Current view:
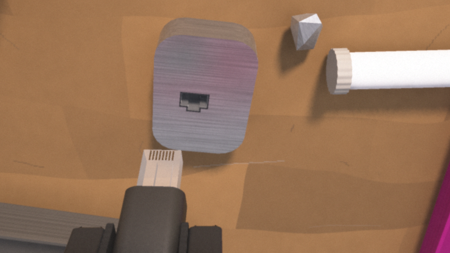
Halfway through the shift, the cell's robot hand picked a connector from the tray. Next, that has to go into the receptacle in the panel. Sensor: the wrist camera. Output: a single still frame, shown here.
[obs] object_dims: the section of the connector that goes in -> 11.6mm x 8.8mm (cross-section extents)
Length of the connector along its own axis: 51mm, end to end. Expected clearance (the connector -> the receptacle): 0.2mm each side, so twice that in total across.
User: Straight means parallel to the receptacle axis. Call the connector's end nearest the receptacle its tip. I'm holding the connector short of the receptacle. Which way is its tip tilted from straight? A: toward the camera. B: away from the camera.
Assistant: A

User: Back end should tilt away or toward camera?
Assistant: toward

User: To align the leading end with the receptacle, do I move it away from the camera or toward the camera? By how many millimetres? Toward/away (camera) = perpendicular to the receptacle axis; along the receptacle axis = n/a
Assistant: Away, 17.7 mm

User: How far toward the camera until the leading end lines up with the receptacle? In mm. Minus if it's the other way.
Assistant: -17.7

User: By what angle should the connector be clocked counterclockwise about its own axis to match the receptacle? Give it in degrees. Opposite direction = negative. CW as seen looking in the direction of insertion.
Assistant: -7

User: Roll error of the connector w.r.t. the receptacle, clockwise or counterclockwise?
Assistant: Counterclockwise
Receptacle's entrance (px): [194, 100]
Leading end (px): [163, 155]
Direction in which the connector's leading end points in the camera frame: [0.03, -0.75, 0.66]
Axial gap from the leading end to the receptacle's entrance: 57.2 mm
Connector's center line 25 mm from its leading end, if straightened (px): [153, 220]
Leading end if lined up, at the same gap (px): [185, 196]
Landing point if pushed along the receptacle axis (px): [178, 64]
